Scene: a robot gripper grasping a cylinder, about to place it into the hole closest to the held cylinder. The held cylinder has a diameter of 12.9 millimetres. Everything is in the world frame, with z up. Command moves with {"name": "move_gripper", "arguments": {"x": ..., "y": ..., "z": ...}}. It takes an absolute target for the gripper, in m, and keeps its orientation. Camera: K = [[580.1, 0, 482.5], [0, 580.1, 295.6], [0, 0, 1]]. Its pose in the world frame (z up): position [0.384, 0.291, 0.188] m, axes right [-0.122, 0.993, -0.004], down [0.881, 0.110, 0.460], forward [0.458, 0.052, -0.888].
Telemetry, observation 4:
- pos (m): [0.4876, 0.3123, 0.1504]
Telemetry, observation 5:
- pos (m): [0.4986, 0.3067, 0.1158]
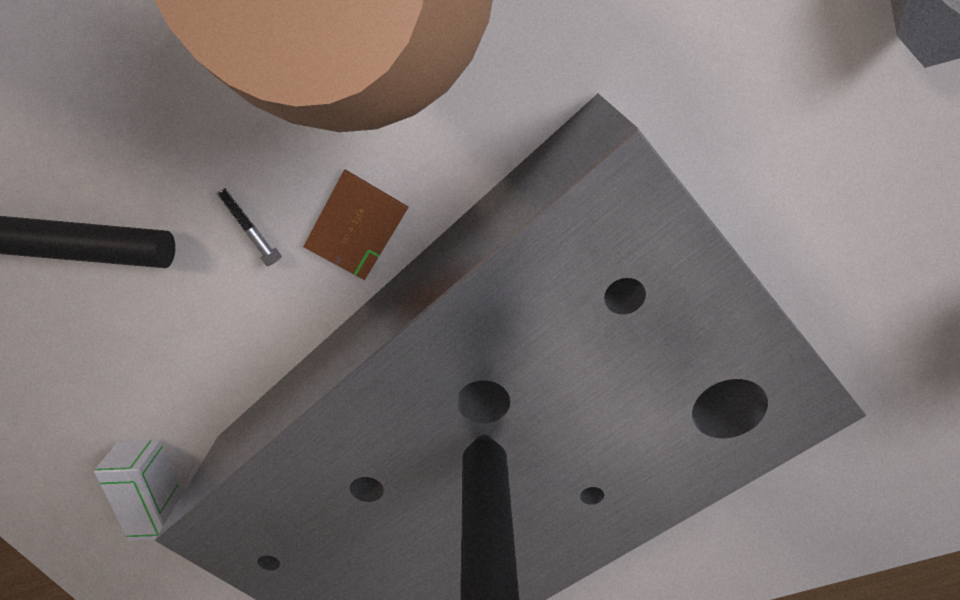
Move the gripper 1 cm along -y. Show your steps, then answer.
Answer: Now at [0.4986, 0.3067, 0.1158]
Move by [0.0000, -0.0100, 0.0000]
x: 0.4986 + 0.0000 = 0.4986
y: 0.3067 - 0.0100 = 0.2967
z: 0.1158 + 0.0000 = 0.1158
Answer: {"name": "move_gripper", "arguments": {"x": 0.4986, "y": 0.2967, "z": 0.1158}}
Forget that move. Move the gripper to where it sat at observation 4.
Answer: {"name": "move_gripper", "arguments": {"x": 0.4876, "y": 0.3123, "z": 0.1504}}
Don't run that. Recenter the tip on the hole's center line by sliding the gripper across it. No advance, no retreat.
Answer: {"name": "move_gripper", "arguments": {"x": 0.4845, "y": 0.3048, "z": 0.1158}}
